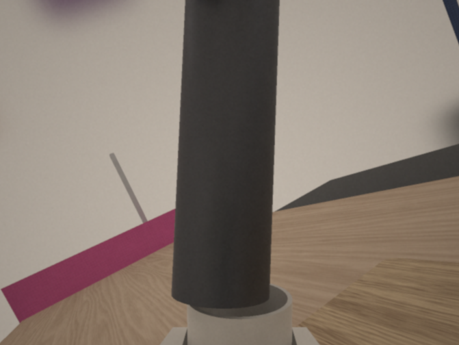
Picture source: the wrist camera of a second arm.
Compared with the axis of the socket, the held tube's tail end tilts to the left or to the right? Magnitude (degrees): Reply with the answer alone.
Right, 2 deg
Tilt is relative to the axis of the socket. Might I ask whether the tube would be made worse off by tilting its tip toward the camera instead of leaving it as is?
Yes
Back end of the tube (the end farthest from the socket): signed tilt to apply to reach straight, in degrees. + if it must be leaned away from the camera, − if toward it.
-6°
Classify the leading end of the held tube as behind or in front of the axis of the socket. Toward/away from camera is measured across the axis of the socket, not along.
In front
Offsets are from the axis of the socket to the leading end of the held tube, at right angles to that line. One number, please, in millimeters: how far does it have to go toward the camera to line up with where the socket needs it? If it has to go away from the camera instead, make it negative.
-3.6 mm
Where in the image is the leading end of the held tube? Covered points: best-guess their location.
[220, 293]
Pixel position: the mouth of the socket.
[239, 295]
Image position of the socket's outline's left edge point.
[192, 296]
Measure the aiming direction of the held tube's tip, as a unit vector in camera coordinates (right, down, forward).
[-0.04, 1.00, -0.04]
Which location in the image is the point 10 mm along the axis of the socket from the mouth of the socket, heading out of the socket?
[239, 266]
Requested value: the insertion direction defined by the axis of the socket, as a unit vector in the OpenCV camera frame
[0.00, 1.00, 0.07]
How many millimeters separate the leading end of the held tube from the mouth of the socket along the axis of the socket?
2.2 mm
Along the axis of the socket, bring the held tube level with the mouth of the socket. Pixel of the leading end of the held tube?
[220, 300]
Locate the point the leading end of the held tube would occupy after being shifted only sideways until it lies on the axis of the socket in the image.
[239, 289]
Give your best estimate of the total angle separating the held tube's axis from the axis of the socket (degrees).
6 deg
